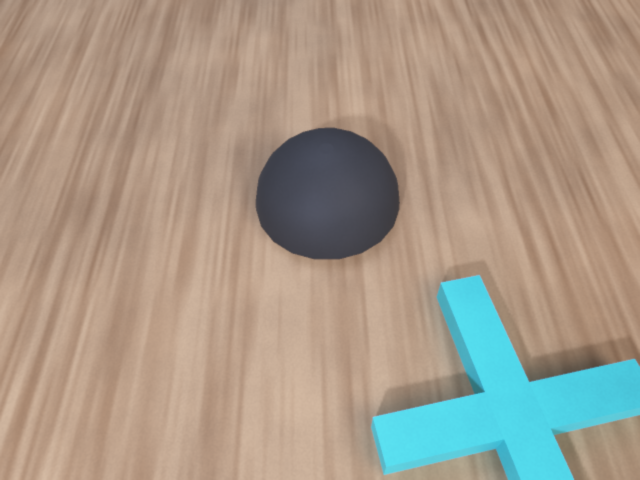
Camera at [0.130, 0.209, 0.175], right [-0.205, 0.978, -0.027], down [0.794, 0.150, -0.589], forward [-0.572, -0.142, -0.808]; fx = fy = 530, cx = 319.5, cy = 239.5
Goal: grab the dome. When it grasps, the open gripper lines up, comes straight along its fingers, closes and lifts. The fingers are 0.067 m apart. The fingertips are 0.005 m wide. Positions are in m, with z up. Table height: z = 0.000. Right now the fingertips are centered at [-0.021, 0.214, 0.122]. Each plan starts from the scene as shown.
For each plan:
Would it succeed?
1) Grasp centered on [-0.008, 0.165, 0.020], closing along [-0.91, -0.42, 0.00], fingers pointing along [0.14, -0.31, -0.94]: No
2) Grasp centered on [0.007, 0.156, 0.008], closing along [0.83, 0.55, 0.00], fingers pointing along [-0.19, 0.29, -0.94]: No
